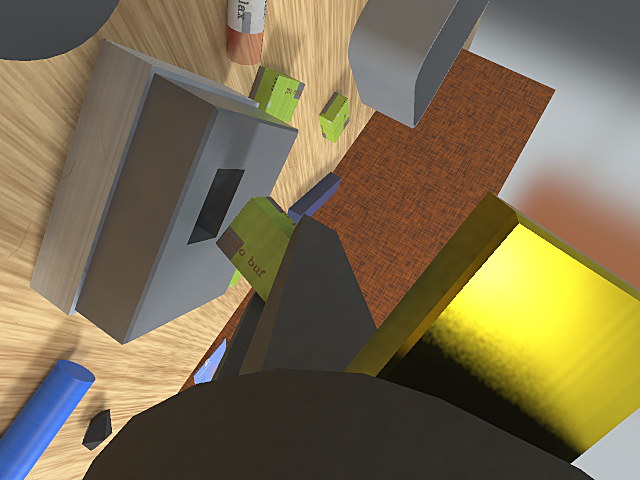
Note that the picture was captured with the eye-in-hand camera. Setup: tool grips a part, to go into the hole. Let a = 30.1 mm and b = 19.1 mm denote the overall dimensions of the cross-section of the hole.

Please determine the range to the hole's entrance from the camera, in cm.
15.7 cm
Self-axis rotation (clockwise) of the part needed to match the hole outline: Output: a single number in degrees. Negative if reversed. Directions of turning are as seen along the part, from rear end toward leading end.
+2
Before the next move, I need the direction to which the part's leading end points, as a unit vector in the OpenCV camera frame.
[-0.66, -0.72, 0.20]
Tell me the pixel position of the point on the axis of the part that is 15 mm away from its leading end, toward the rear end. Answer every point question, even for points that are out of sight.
(269, 248)
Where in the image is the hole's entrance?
(216, 206)
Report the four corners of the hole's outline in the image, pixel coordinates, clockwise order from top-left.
(217, 168), (245, 169), (216, 237), (186, 245)
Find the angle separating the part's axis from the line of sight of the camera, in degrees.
70
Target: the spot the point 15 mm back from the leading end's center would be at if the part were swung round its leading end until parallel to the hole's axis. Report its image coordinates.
(276, 239)
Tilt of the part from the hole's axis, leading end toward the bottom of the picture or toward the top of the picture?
up
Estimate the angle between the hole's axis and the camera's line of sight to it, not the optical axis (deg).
64
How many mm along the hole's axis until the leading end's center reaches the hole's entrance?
10 mm
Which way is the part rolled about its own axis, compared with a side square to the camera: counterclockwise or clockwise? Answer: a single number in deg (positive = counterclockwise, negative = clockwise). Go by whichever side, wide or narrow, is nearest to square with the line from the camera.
+29
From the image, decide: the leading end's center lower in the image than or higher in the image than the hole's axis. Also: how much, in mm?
1 mm higher
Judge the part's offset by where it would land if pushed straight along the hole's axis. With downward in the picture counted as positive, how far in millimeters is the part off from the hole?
-1 mm
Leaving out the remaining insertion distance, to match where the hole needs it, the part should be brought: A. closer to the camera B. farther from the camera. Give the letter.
A
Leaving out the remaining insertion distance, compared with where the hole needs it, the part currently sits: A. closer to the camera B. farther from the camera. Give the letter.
B
